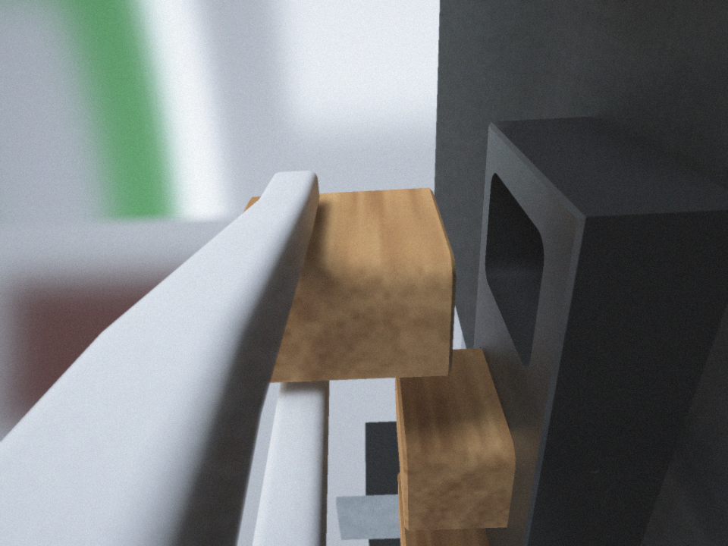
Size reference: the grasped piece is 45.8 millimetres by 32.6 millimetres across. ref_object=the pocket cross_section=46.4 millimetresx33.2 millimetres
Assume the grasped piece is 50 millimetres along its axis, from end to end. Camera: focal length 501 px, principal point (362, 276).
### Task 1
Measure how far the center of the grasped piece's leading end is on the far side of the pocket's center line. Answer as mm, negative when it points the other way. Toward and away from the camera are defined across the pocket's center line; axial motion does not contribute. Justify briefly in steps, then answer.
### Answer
Leading end at (440, 274), pocket at (508, 261)
Gap along the axis ≈ 16.2 mm
Pushed straight in, it lands at (504, 271)
Its miss has a component of 4.3 px away from the camera
Scale that way ≈ 1.04 px/mm
Offset = 4.3 / 1.04 = 4.1 mm
=> 4.1
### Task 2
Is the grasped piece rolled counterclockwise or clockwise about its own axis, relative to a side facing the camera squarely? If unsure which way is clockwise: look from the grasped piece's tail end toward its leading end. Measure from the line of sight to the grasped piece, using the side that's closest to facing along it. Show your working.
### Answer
Across its leading end, its midline runs from (438, 323) to (442, 219)
Square to the camera, that would run from (443, 334) to (437, 214)
So it's rolled about 31° clockwise
=> clockwise
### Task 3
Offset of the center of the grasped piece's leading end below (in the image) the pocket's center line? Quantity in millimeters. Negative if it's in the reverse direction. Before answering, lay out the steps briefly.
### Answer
Leading end at (440, 274), pocket at (508, 261)
Gap along the axis ≈ 16.2 mm
Pushed straight in, it lands at (504, 271)
Its miss has a component of 9.4 px down in the image
Scale that way ≈ 4.01 px/mm
Offset = 9.4 / 4.01 = 2.3 mm
=> 2.3
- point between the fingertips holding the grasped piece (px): (305, 259)
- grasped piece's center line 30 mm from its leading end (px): (322, 280)
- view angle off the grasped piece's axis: 83°
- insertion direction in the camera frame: [1.00, -0.05, -0.03]
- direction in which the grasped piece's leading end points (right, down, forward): [1.00, -0.05, -0.03]
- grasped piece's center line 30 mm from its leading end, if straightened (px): (322, 280)
